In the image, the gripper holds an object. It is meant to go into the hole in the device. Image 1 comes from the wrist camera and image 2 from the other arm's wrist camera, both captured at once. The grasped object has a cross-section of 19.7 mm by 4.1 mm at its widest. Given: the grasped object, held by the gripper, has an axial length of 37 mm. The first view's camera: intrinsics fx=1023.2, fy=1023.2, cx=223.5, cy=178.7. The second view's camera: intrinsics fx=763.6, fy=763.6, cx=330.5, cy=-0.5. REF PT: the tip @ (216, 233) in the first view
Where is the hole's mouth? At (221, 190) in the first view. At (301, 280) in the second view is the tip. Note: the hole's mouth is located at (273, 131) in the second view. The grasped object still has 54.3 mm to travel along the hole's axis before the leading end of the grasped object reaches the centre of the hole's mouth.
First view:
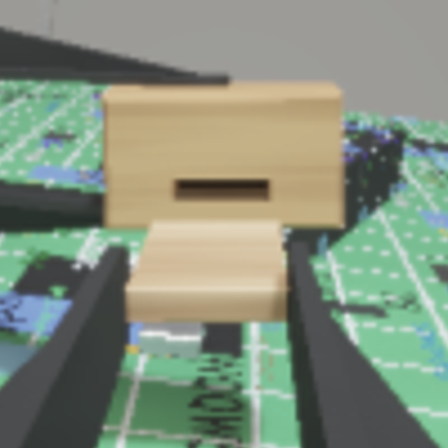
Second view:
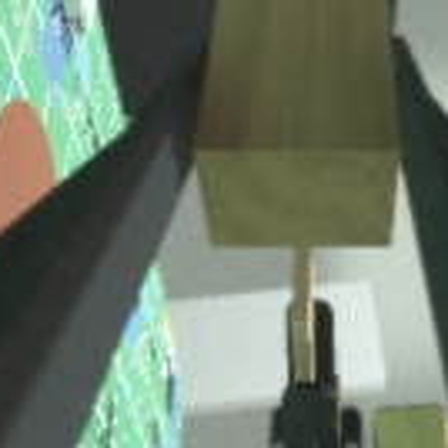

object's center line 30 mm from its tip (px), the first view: (209, 289)
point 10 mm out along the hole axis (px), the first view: (220, 200)
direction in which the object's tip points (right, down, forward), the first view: [0.02, -0.19, 0.98]
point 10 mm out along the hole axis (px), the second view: (276, 164)
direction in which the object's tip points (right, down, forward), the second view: [0.00, -0.76, -0.65]
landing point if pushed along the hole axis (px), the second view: (294, 129)
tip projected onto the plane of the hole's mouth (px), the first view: (223, 173)
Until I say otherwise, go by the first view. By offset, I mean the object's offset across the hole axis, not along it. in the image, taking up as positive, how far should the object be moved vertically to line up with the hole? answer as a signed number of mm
-3.8 mm
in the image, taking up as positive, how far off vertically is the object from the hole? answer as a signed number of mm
+3.8 mm
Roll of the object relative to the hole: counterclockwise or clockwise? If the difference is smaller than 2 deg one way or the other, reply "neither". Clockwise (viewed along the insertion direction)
neither
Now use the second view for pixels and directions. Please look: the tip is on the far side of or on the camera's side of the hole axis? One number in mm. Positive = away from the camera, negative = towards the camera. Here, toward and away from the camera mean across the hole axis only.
0.1
